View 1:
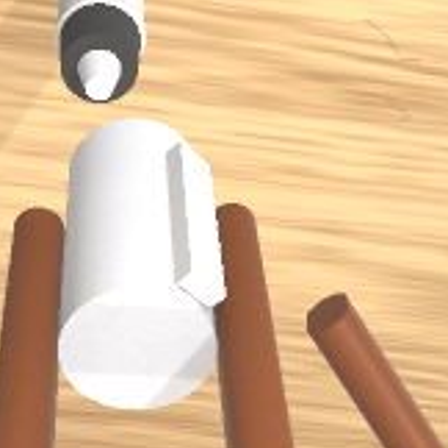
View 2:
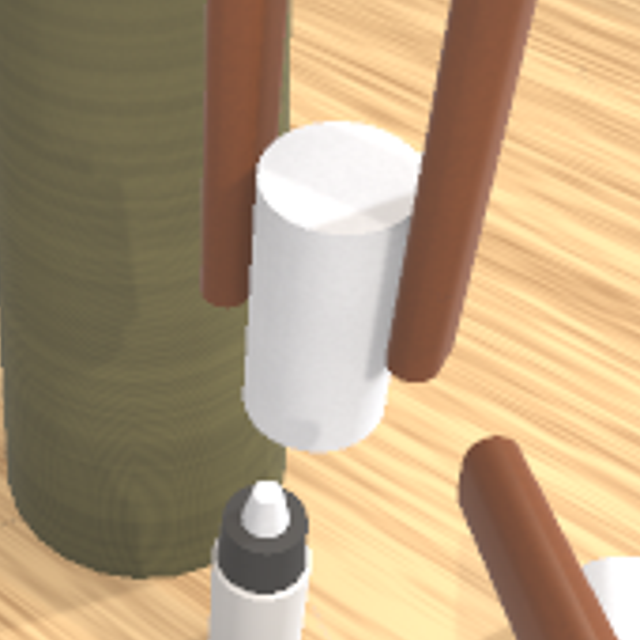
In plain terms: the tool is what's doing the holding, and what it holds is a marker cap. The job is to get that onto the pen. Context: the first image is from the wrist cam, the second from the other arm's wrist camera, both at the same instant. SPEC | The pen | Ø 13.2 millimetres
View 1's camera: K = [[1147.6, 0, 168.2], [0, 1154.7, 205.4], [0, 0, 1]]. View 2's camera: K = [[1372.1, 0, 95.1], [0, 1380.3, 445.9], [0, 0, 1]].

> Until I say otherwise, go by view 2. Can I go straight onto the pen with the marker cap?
Not yet. Move the marker cap 4.5 mm left and 2.0 mm away from the camera. Then guide it straight on.
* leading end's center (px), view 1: (133, 173)
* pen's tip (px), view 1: (98, 88)
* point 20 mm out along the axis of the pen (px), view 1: (96, 160)
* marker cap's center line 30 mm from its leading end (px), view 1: (136, 320)
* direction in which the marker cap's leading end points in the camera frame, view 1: [-0.04, -0.56, 0.83]
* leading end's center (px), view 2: (313, 397)
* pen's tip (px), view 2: (267, 491)
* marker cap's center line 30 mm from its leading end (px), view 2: (336, 213)
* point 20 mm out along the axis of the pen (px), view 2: (276, 397)
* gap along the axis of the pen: 23.1 mm
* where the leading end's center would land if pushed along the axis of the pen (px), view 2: (299, 507)
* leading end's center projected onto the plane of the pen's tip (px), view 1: (131, 89)
